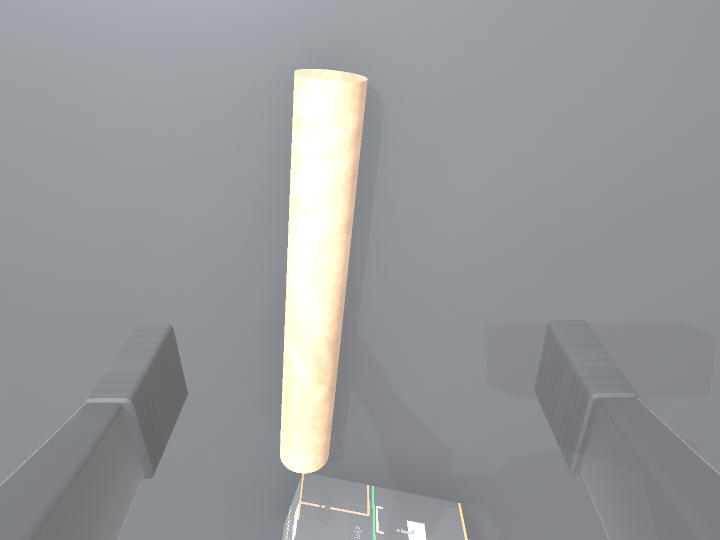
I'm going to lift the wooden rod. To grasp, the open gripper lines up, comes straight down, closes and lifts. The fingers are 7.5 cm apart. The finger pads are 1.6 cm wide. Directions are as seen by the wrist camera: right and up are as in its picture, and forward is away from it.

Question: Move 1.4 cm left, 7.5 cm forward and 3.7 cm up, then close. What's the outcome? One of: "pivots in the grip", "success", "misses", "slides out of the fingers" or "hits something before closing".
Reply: success
